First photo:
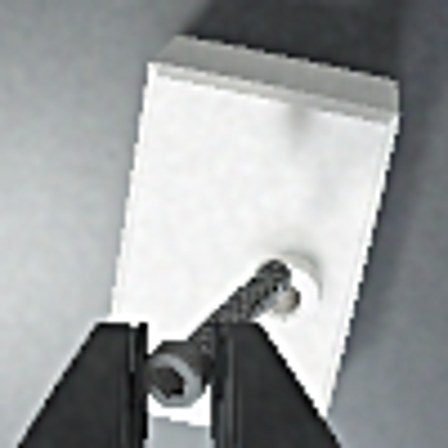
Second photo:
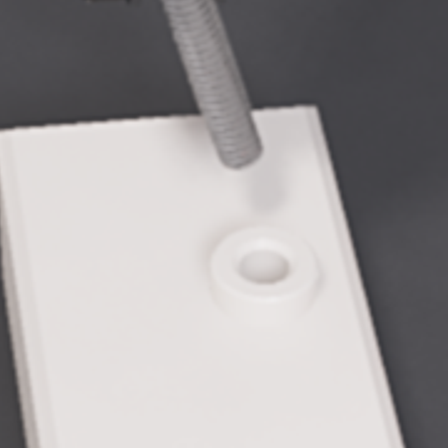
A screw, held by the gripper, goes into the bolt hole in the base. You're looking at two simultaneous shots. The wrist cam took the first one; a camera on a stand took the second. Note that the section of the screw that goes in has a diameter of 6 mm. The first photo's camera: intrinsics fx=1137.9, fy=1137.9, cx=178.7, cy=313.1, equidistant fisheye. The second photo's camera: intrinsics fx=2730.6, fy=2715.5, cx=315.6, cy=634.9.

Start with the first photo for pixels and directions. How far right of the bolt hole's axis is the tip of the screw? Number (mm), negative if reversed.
-2

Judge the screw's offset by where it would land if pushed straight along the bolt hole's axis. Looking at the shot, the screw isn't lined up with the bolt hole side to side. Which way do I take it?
Right

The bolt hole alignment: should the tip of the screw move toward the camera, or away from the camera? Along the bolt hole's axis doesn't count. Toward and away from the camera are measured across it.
away

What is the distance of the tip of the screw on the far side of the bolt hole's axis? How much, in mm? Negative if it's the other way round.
-9

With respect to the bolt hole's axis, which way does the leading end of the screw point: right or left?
right

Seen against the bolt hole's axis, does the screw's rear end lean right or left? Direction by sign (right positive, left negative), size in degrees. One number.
-15
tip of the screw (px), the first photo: (276, 276)
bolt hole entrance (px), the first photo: (282, 300)
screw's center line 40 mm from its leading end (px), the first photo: (174, 376)
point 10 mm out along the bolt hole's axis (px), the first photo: (278, 323)
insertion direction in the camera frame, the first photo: [0.16, -0.41, 0.90]
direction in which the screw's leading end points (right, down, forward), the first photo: [0.42, -0.37, 0.83]
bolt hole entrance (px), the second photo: (264, 261)
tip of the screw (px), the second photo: (241, 154)
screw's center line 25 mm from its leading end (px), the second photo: (191, 10)
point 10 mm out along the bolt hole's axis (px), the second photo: (267, 203)
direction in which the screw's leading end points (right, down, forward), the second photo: [0.21, 0.54, 0.82]
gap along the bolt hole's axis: 11 mm
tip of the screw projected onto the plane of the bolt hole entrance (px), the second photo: (239, 216)
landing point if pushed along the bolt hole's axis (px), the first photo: (281, 253)
